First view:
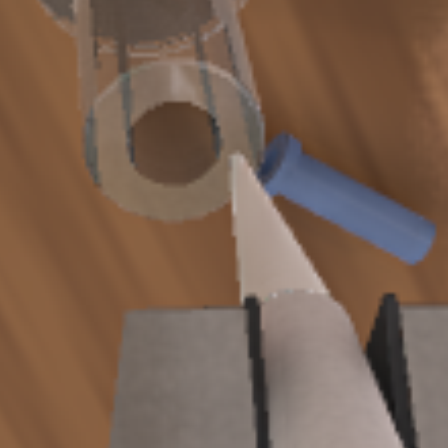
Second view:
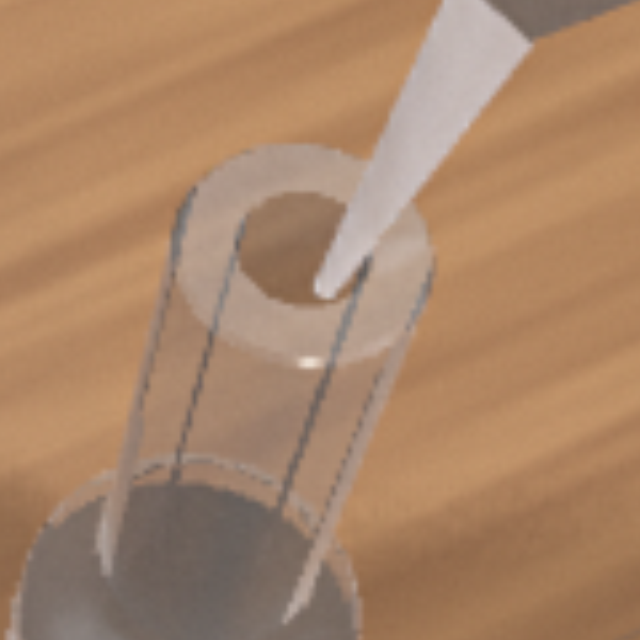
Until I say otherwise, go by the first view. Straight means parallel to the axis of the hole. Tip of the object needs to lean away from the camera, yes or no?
No
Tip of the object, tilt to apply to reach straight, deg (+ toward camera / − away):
8°
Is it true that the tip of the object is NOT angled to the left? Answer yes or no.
no
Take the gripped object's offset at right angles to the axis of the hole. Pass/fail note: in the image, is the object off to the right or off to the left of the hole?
Off to the right
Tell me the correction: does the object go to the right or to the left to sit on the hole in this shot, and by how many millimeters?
To the left, 4.4 millimeters
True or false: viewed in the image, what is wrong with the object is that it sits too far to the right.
True
